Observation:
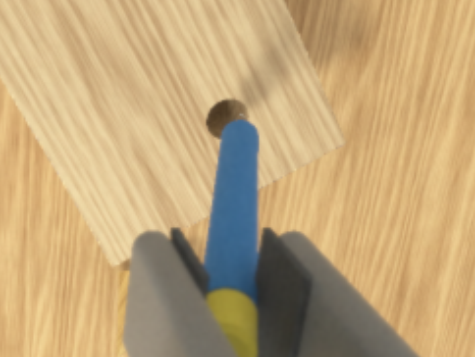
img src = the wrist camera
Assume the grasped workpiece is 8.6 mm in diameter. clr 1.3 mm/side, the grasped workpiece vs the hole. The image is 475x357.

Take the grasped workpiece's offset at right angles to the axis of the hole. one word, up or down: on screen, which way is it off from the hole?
up
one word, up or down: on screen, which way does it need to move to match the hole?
down
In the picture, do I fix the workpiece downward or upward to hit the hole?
Fix it downward in the picture.
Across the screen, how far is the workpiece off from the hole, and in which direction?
3.0 mm to the right
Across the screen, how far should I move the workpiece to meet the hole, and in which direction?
3.0 mm to the left
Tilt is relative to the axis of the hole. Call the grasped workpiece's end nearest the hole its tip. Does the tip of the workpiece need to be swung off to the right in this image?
No.
